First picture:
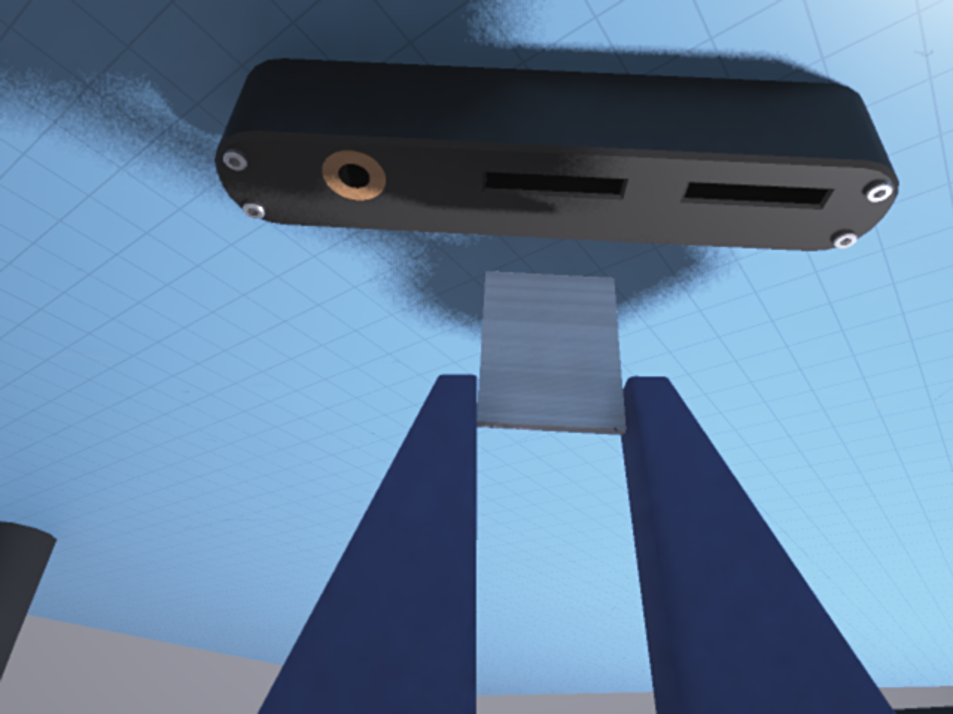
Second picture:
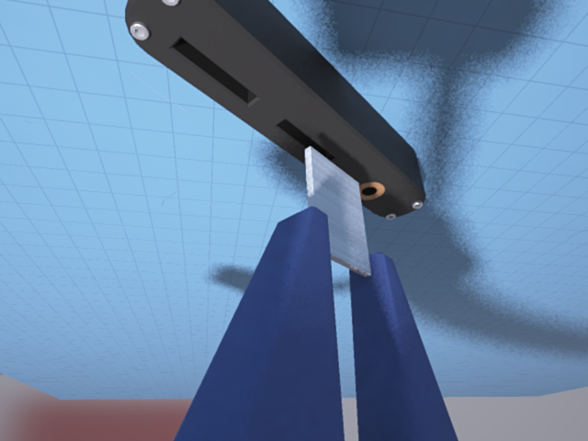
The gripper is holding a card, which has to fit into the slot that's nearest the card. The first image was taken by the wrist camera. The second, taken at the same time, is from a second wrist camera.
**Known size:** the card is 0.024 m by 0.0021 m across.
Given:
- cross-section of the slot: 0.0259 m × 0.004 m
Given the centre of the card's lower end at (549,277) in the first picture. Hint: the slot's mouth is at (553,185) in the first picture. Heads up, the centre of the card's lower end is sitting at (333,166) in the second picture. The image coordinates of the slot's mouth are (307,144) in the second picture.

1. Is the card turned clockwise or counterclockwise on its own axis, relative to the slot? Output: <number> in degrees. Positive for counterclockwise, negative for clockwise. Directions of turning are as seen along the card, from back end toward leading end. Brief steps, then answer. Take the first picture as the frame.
Across its leading end, its midline runs from (485,274) to (612,280)
Matched to the slot, that would run from (485,274) to (612,280)
So it's rolled about 0°
Answer: 0
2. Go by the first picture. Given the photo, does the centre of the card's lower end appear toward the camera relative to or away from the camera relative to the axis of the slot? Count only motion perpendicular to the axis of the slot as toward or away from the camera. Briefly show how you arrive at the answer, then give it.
The first picture: leading end at (549,277), slot at (553,185)
The second picture: leading end at (333,166), slot at (307,144)
Let g be the gap along the axis, d the offset away from the first picture's camera, and s the offset to the right in the first picture
s ≈ -1.1 mm
In the first picture it looks 16.7 mm out along the axis: 0.67 g + 0.74 d = 16.7
In the second picture it looks 7.3 mm out along the axis: 0.75 g - 0.47 d - 0.47 s = 7.3
Solving: g = 14.8 mm, d = 9.2 mm
Answer: away
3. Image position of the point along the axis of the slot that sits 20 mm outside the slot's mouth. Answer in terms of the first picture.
(555,265)
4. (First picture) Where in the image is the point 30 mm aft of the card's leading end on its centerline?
(550,418)
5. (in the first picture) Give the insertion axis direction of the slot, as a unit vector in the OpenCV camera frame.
[0.06, -0.83, 0.55]
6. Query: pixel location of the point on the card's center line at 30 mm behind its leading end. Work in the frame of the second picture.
(342,256)
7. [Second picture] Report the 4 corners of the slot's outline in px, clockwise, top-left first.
(276,126), (285,120), (335,159), (326,164)
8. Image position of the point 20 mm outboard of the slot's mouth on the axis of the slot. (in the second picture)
(310,193)
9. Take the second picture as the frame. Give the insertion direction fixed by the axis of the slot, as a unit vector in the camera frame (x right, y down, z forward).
[-0.03, -0.86, 0.51]
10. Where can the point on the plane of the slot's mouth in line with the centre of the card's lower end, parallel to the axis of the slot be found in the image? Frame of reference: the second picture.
(329,130)
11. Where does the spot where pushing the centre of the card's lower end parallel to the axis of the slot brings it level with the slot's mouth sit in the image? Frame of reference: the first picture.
(548,221)
